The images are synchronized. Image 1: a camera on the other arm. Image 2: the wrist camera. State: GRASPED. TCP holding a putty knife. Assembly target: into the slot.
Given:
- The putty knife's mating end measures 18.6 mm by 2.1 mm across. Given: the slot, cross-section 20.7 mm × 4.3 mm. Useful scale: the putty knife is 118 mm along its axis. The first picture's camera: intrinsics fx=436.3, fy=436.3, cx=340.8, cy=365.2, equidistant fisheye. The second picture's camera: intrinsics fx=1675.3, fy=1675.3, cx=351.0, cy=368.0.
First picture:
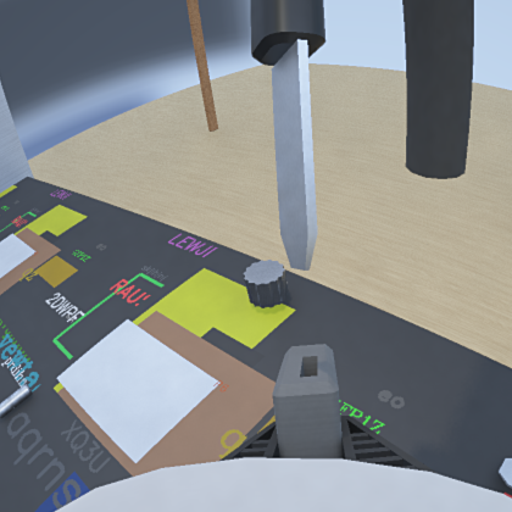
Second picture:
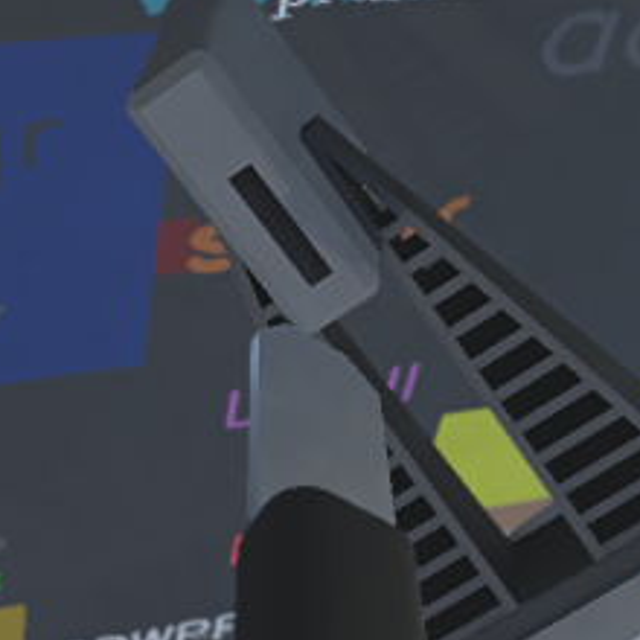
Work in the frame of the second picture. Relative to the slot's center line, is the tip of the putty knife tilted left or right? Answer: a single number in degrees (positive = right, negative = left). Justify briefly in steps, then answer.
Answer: Tip at [314, 342]
50 mm back along its center line: [325, 544]
If it were straight, that would be at [303, 523]
The difference has a component of 23.9 px right
At about 9.2 px/mm, that's 23.9 / 9.2 = 2.6 mm
Its tail end leans asin(2.6 / 50) = 3° that way, so its tip points left
=> -3
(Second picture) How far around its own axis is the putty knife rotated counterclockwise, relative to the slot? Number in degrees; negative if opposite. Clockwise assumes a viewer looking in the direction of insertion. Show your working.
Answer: Across its tip, its midline runs from [285, 326] to [343, 358]
Matched to the slot, that would run from [294, 317] to [334, 366]
So it's rolled about 22° counterclockwise
=> 22
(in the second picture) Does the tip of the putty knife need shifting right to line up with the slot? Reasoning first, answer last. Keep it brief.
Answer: Tip at [314, 342], slot at [281, 226]
Gap along the axis ≈ 25.1 mm
Pushed straight in, it lands at [318, 276]
Its miss has a component of 41.9 px right
Scale that way ≈ 6.75 px/mm
Offset = 41.9 / 6.75 = 6.2 mm
=> No
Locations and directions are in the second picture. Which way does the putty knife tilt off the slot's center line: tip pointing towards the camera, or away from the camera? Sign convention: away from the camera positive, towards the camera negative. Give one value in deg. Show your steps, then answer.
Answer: If it were straight, the putty knife would be seen about 23° from end-on
It's seen about 26° from end-on
Its tail end leans 26 - 23 = 3° away from the camera, so its tip points towards the camera
=> -3
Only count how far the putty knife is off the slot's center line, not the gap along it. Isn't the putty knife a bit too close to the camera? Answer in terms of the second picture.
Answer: No
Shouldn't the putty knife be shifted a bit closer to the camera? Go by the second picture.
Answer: Yes
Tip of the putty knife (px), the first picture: [299, 269]
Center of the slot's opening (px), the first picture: [309, 365]
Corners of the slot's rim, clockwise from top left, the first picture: [302, 356], [317, 355], [317, 375], [299, 377]
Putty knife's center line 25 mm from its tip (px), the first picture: [293, 159]
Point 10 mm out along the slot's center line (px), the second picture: [278, 249]
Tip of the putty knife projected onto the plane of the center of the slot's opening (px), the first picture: [308, 375]
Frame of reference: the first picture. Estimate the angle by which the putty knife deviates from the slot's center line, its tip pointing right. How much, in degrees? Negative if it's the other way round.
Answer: 0
